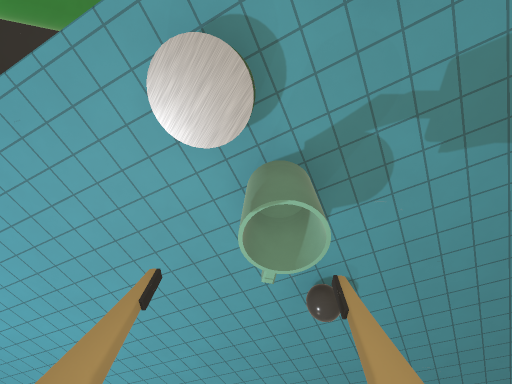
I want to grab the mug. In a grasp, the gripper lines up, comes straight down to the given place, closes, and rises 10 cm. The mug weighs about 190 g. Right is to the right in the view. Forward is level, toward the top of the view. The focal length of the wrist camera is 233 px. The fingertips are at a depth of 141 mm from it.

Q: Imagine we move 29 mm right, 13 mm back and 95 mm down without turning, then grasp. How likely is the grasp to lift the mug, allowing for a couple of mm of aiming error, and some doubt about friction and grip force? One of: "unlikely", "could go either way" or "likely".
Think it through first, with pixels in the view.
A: Open fingertips: (231, 210) and (335, 213)
Their height above the table: 35 mm
Way in: clear.
The fingers overlap it by 50 mm from their tips.
Width at the pads: 71 mm
Once gripped, the pads press on it about 10° from head-on.
Weight: about 190 g
Center of mass: (279, 213), 1 mm horizontally from the middle of where it's gripped
The pads can hold that.
Answer: likely

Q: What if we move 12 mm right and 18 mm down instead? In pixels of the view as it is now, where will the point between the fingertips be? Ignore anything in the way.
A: (265, 255)

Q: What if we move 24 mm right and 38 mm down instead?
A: (282, 237)

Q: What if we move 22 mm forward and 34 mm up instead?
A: (238, 298)

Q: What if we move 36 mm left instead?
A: (187, 274)

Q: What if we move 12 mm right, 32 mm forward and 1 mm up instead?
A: (266, 235)

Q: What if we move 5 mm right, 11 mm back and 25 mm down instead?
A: (255, 260)

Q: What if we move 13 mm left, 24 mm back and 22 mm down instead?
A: (231, 275)

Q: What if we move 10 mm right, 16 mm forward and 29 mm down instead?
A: (263, 226)
